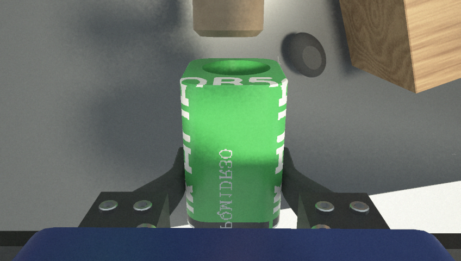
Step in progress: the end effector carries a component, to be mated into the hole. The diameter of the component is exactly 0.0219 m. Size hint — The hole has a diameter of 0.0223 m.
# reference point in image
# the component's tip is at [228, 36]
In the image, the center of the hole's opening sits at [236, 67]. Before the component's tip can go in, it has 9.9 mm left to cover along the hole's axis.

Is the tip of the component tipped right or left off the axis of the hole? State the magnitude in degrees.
0°
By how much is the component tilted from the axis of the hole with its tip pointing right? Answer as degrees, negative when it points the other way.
0
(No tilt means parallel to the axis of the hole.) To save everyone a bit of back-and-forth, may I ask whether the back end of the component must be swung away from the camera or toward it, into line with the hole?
Toward
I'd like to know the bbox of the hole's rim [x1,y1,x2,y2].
[201, 60, 270, 75]
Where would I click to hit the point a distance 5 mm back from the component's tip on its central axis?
[228, 19]
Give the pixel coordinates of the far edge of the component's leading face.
[228, 34]
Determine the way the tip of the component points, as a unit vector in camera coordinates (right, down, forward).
[0.00, 0.96, 0.29]
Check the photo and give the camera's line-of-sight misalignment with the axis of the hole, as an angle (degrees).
78
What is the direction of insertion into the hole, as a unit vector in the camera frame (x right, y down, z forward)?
[0.00, 0.93, 0.38]
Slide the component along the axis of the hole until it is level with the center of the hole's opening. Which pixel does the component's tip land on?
[228, 67]
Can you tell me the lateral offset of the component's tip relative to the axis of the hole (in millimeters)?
2.5
